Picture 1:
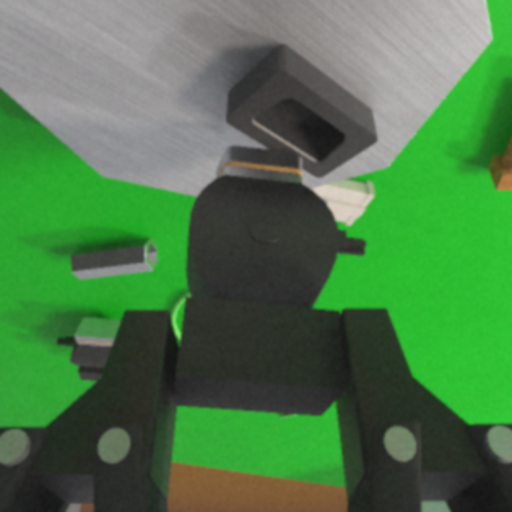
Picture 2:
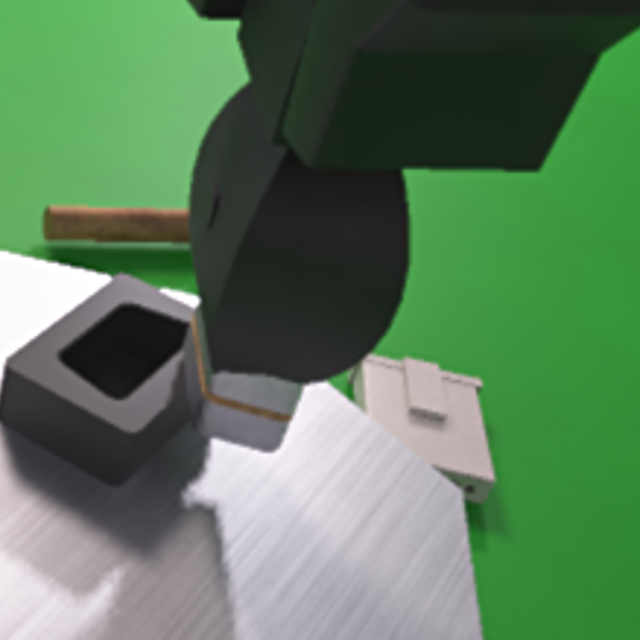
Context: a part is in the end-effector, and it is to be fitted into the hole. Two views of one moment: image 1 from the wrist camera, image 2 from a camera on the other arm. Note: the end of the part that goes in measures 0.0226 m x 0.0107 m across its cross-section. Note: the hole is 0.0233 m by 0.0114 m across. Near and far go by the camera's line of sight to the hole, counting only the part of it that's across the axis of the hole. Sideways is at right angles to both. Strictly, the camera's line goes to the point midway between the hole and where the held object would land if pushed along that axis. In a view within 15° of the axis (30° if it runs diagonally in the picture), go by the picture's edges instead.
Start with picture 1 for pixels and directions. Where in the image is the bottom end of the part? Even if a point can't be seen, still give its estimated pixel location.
(261, 161)
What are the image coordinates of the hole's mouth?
(302, 130)
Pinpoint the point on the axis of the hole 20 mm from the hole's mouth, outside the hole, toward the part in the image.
(306, 196)
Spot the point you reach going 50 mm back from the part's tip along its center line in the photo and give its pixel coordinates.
(255, 355)
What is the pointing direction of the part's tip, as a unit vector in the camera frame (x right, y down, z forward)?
[0.03, -0.76, 0.64]
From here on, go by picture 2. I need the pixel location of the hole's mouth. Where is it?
(126, 345)
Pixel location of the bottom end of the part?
(226, 395)
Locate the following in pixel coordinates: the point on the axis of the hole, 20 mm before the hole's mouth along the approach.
(161, 223)
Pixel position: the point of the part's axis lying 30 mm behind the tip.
(296, 200)
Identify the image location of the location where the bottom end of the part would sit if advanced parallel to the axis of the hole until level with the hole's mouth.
(226, 396)
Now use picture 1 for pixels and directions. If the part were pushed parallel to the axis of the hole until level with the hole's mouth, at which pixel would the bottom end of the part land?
(261, 161)
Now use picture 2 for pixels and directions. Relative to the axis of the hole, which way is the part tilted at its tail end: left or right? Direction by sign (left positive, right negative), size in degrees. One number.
0
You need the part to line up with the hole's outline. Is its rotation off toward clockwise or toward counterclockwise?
It's off toward counterclockwise.
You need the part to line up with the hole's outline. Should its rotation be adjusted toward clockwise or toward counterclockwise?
It should be adjusted toward clockwise.
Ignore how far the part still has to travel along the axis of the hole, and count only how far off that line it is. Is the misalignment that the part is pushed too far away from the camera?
No
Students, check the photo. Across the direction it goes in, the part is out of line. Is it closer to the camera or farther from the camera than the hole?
Closer
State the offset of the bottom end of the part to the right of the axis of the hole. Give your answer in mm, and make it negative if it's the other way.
14
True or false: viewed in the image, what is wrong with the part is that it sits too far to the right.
True
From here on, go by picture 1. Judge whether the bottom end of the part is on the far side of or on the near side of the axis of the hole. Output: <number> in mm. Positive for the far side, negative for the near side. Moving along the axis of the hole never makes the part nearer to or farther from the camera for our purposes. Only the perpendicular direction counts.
11
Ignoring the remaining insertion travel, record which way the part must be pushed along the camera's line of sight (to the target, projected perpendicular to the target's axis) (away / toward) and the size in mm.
Toward, 11 mm
